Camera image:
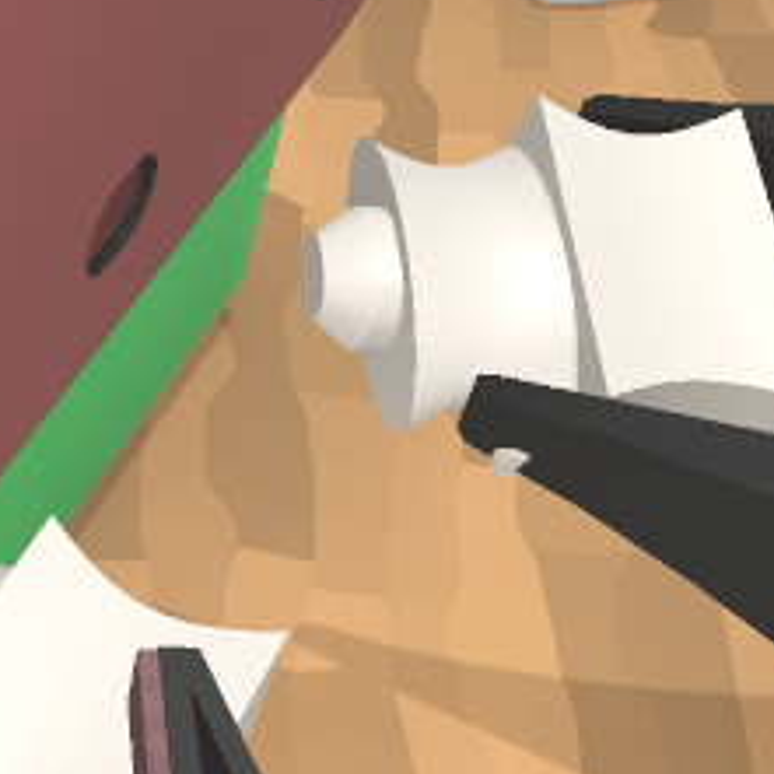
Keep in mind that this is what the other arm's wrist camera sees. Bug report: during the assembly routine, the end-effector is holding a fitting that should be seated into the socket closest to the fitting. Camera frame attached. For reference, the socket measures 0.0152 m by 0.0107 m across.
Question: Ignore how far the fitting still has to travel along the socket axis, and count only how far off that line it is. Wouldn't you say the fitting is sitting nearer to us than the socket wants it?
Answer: Yes
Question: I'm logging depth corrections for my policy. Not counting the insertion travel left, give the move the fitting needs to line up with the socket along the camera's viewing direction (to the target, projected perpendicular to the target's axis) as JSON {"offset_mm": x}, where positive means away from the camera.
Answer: {"offset_mm": 7.5}
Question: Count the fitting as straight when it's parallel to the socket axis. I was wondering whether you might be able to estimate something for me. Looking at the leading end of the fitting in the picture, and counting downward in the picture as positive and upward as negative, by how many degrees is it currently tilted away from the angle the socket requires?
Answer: +19°
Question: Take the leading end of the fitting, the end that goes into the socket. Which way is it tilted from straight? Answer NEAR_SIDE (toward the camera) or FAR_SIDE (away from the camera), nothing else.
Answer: NEAR_SIDE
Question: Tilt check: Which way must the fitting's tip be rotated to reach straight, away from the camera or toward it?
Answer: The tip must be rotated 29° away from the camera.
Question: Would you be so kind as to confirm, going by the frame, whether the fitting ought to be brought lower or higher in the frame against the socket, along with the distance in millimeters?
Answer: Lower, 1.8 mm
